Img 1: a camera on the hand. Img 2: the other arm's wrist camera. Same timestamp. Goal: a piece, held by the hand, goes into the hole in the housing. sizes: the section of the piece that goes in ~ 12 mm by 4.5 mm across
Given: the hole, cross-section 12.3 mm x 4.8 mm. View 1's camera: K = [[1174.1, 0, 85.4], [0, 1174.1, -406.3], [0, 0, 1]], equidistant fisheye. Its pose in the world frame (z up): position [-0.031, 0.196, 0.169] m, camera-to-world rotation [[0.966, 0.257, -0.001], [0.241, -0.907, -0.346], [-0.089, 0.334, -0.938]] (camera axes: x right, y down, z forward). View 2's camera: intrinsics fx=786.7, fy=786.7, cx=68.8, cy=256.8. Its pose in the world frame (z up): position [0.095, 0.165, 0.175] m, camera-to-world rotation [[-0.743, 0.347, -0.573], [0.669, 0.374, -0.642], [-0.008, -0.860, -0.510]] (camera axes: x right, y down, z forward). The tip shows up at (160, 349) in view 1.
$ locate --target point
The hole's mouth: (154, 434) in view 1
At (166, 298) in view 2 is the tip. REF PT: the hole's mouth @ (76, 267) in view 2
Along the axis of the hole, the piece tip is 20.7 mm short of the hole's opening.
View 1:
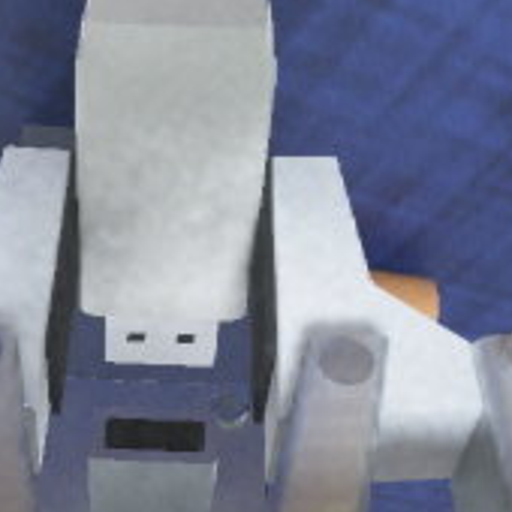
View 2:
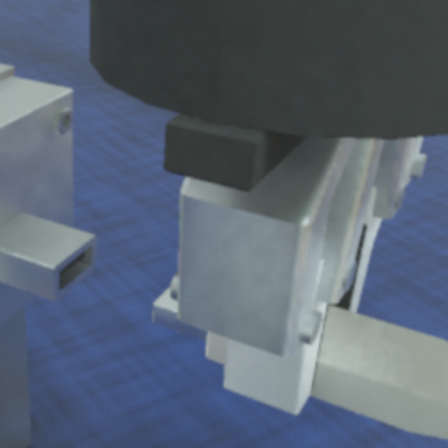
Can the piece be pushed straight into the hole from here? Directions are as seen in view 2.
Yes. It's lined up and straight, so guide it straight in.
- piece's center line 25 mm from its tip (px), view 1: (168, 213)
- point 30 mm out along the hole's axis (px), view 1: (162, 303)
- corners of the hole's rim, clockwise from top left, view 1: (106, 417), (205, 421), (204, 452), (103, 448)
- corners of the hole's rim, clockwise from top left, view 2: (59, 271), (92, 244), (91, 264), (59, 291)
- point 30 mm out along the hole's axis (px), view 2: (212, 313)
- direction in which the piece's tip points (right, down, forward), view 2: [-0.83, -0.27, 0.48]
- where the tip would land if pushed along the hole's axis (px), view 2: (76, 267)
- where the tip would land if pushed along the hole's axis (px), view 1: (155, 435)
